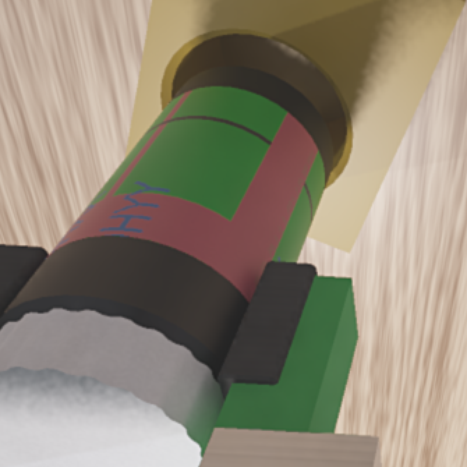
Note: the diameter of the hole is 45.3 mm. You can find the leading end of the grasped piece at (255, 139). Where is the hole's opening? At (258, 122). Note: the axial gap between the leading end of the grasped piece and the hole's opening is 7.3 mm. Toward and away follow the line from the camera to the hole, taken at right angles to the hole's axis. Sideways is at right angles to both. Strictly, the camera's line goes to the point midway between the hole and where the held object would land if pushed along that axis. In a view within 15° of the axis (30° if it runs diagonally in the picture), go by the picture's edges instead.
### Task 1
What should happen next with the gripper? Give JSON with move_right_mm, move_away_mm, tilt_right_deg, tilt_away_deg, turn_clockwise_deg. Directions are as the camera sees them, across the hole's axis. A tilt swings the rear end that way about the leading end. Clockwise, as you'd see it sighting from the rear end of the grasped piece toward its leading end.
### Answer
{"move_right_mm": -1.3, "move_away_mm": 0.2, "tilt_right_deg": 0, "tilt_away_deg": 0, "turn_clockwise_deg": 0}
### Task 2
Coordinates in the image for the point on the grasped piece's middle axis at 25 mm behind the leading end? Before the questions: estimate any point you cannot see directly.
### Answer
(225, 193)
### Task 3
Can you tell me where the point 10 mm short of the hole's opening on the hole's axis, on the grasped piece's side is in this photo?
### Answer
(247, 142)
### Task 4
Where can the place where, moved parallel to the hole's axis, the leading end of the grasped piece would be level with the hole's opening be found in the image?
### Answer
(263, 125)
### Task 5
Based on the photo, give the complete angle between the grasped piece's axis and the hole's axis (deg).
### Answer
0
